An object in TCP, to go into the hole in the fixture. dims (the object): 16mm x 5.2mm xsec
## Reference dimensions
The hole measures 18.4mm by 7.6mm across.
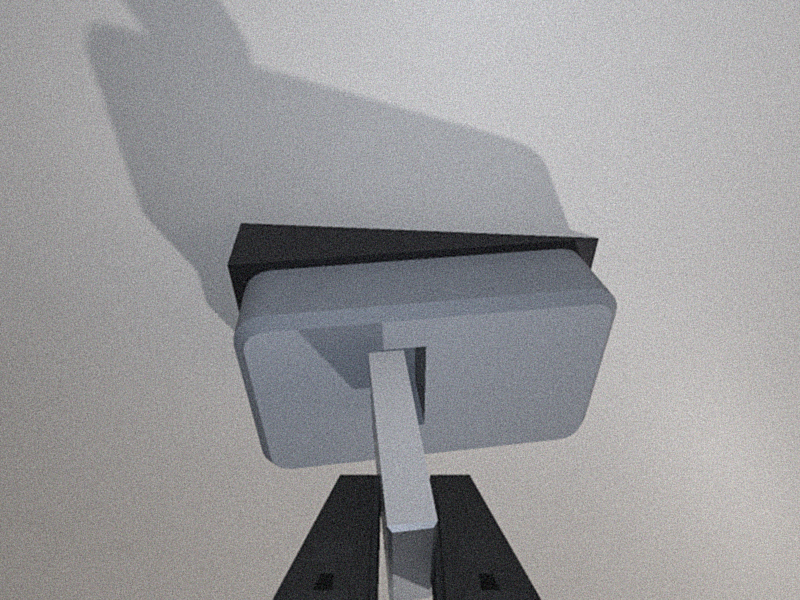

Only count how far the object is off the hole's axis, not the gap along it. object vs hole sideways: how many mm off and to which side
2.6 mm, left

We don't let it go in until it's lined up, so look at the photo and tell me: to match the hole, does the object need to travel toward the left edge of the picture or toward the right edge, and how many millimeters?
Toward the right edge, 2.6 mm

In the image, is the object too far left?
Yes

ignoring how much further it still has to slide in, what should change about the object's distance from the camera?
make it farther

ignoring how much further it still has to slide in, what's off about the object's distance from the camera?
it's too close

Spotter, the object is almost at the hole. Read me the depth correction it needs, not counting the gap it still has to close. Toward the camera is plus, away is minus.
-4.9 mm
